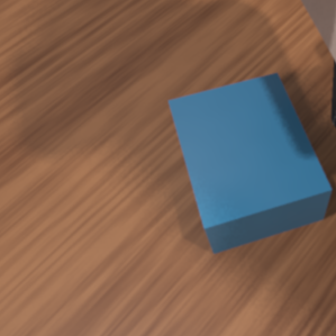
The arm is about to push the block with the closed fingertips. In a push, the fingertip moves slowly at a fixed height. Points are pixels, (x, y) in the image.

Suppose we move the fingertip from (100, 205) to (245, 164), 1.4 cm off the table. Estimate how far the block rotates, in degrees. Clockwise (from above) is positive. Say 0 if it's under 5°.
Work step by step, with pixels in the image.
In the image, it goes mostly right.
The center of mass is at (246, 160).
The push's line passes through the center of mass.
Pushing right, through the center of mass, slides it with almost no turn.
Answer: 0
